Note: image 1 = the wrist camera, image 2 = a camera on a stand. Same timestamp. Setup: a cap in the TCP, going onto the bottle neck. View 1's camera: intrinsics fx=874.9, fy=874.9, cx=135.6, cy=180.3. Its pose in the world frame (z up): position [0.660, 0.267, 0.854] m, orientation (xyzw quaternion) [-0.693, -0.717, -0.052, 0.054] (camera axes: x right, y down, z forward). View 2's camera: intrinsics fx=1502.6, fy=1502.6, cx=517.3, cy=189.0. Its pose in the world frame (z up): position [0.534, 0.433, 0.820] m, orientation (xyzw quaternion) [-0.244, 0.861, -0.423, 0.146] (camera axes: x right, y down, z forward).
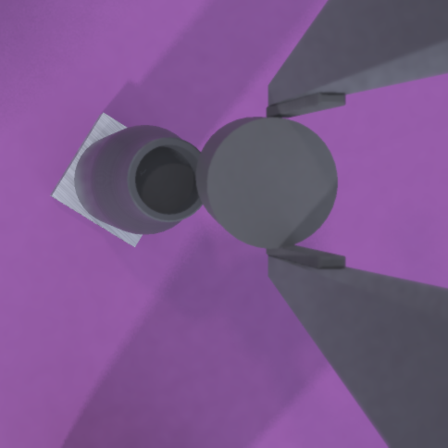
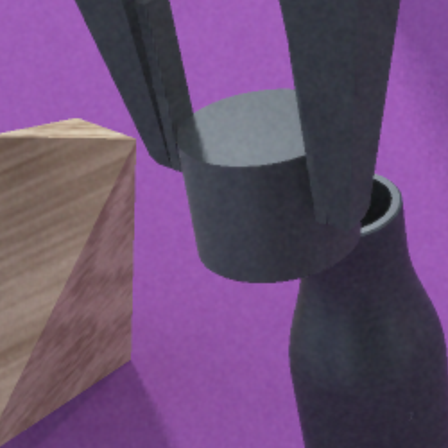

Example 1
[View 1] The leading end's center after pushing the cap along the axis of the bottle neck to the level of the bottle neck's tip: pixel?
(248, 175)
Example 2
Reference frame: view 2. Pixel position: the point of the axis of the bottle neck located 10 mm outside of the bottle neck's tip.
(338, 148)
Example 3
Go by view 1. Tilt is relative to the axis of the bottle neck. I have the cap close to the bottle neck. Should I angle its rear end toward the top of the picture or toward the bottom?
Top
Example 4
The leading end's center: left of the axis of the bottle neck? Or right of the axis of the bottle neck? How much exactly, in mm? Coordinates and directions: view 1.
right, 16 mm
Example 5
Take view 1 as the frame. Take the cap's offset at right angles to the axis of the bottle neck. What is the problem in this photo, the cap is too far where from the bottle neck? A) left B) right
B
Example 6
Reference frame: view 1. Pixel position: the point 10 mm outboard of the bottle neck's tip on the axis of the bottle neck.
(179, 179)
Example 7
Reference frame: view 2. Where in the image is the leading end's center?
(280, 240)
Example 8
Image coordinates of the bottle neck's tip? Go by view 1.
(169, 179)
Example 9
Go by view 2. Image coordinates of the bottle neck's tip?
(346, 202)
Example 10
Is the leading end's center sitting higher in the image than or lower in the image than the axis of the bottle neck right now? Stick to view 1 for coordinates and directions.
higher
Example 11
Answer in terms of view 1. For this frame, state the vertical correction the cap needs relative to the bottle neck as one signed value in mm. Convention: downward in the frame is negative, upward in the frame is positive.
-1 mm
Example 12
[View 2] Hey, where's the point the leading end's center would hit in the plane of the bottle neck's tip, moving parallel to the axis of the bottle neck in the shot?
(284, 264)
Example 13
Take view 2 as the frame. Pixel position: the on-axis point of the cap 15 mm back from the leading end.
(265, 146)
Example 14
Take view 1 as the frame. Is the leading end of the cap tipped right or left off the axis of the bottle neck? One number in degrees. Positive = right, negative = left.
+6
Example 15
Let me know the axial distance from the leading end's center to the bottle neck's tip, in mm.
4 mm
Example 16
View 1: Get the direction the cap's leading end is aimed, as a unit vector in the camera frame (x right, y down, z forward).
[-0.04, -0.08, 1.00]
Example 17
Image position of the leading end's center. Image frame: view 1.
(254, 175)
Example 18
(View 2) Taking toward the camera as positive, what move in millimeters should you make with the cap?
-12 mm
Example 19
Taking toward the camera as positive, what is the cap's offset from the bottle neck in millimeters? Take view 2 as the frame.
12 mm
